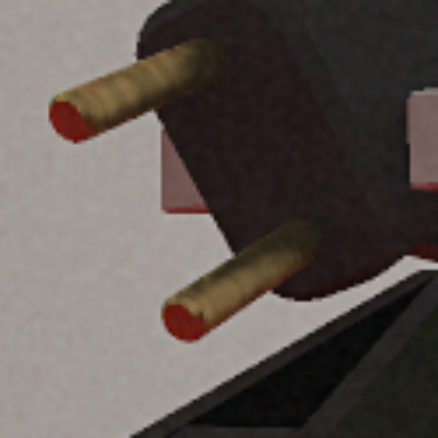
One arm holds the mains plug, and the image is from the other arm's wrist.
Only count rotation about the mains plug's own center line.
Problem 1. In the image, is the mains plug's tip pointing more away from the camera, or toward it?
toward
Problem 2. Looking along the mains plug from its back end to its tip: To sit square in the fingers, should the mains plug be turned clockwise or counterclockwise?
counterclockwise
